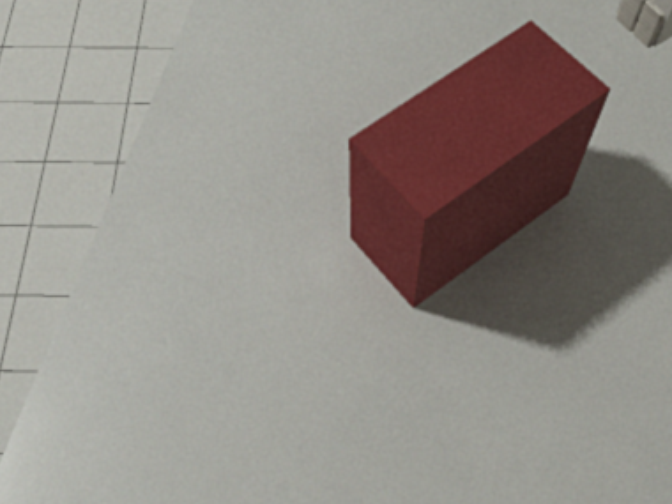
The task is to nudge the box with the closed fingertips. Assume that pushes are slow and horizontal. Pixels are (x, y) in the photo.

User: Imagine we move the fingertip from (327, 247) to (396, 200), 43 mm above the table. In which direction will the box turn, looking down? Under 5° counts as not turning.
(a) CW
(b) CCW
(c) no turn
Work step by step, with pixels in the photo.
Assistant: In the photo, it goes mostly right.
The center of mass is at (469, 169). Projected to the push's height, it's at (474, 146).
The push's line passes through the center of mass.
Pushing right, through the center of mass, slides it with almost no turn.
Answer: c
